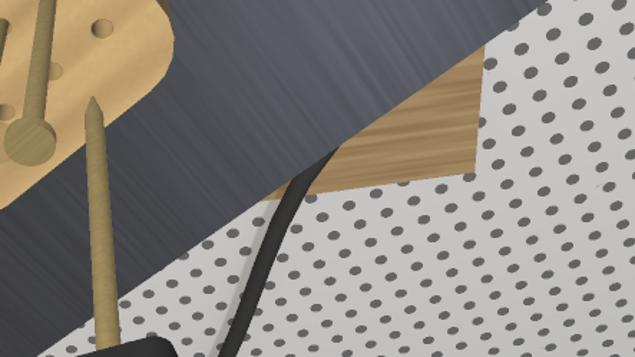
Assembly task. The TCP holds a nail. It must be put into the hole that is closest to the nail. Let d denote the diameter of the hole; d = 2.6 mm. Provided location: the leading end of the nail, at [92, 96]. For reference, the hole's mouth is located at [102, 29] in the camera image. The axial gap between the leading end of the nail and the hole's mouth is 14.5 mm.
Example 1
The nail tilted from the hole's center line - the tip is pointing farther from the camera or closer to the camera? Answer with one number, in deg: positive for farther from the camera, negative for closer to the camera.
-8

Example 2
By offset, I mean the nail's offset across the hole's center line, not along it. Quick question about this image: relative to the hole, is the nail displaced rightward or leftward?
It's displaced leftward.

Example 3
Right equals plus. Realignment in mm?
1.1 mm

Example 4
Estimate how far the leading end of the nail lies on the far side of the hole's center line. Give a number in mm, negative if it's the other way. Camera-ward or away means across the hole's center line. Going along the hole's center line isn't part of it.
0.1

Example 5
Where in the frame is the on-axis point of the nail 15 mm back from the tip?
[99, 207]

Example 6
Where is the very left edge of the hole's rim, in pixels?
[91, 29]

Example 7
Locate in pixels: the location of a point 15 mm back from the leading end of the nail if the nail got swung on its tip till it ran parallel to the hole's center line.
[91, 191]

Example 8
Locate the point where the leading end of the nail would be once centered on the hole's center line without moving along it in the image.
[102, 95]

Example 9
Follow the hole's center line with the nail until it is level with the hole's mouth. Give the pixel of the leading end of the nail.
[93, 30]
